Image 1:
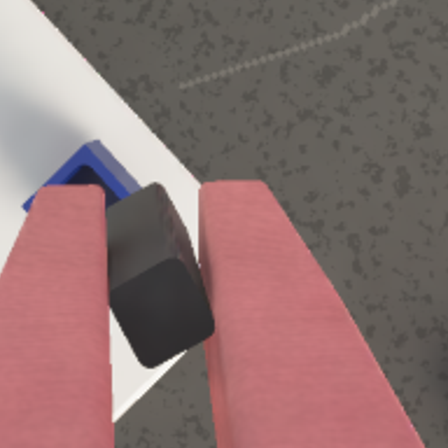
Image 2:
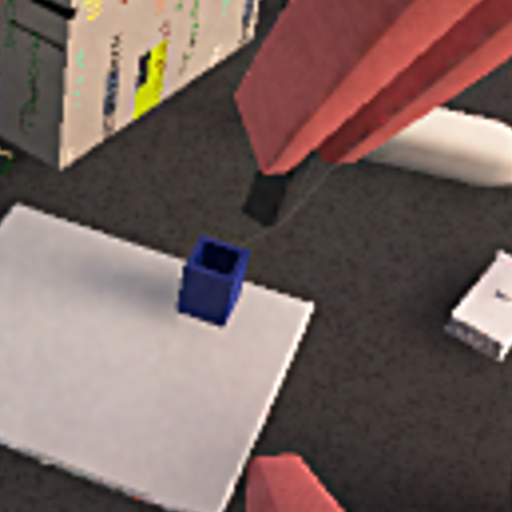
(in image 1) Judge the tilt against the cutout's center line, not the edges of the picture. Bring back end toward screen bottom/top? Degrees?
Toward screen top, 5°
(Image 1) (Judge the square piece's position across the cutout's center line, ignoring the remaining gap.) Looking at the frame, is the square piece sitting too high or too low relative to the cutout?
Too low
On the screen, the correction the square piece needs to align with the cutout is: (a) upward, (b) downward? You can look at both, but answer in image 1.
(a) upward
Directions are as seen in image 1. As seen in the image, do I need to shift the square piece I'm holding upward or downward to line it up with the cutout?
upward
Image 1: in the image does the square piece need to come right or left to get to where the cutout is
left
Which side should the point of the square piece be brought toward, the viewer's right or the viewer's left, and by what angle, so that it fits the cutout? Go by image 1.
The viewer's right, 7°
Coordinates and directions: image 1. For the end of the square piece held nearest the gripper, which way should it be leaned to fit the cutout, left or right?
left
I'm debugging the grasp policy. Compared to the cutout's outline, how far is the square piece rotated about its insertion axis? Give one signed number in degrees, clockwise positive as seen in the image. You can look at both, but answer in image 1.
15°
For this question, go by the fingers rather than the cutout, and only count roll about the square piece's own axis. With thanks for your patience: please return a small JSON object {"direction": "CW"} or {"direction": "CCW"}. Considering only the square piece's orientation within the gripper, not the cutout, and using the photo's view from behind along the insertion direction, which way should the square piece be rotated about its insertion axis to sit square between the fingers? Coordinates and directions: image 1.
{"direction": "CW"}
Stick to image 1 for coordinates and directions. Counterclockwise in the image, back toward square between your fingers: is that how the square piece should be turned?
No
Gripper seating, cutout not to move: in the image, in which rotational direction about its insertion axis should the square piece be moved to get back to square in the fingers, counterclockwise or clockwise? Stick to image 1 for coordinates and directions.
Clockwise
